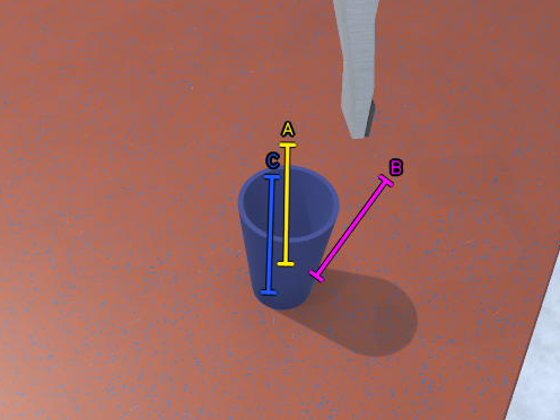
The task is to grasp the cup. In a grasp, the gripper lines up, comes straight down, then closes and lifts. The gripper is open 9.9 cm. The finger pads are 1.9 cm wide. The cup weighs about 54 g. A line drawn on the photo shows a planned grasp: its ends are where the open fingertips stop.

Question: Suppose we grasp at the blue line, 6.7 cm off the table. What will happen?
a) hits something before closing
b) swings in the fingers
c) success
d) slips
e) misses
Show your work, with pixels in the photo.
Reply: Open fingertips: [268, 292] and [272, 176]
Way in: clear.
The fingers overlap it by 2.9 cm from their tips.
Width at the pads: 6.1 cm
Once gripped, the pads press on it about 10° from head-on.
Weight: about 54 g
Center of mass: [284, 248], 1.1 cm horizontally from the middle of where it's gripped
The pads can hold that.
Answer: c
